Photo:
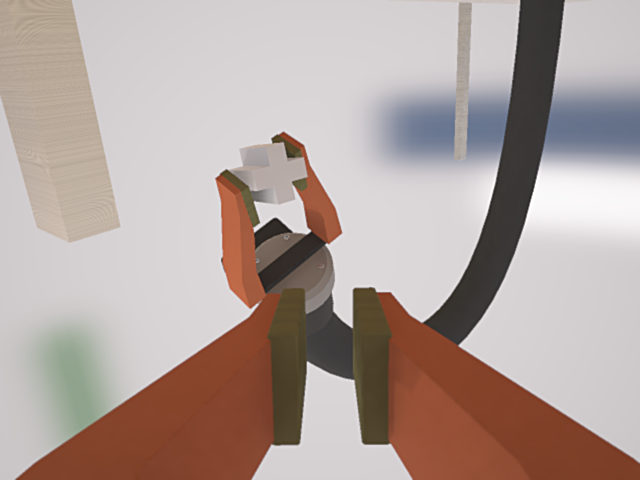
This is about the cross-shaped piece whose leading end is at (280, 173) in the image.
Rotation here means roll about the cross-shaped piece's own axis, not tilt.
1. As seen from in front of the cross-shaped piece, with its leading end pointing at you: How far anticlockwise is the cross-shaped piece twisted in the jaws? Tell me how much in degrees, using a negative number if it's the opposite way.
-19
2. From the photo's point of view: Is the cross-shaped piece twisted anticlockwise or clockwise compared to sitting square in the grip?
clockwise
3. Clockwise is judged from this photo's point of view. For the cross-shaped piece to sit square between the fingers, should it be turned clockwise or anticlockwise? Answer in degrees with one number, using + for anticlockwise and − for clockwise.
19
